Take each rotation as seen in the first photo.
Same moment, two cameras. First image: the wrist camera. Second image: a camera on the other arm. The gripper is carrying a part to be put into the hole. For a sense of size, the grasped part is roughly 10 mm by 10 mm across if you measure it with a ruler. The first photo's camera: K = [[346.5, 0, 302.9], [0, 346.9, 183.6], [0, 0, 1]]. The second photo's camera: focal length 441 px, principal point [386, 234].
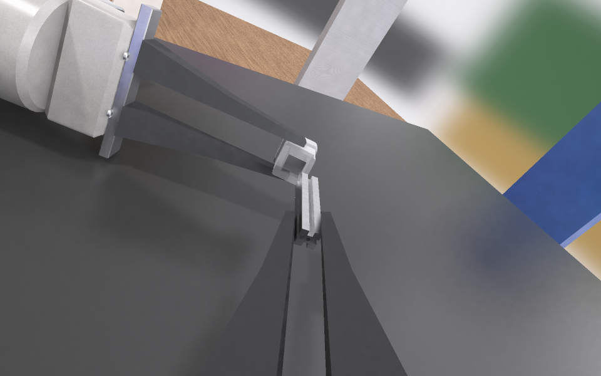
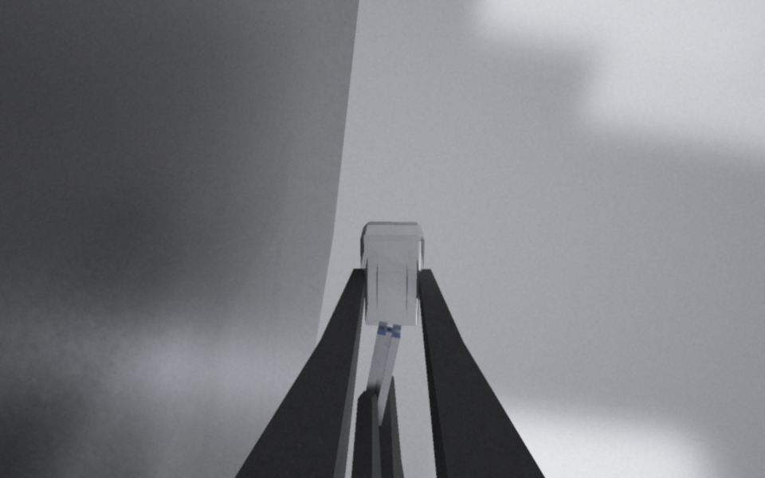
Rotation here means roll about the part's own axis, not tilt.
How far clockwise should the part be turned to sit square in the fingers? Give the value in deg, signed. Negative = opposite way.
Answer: -22
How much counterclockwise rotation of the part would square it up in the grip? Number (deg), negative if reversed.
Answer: 22
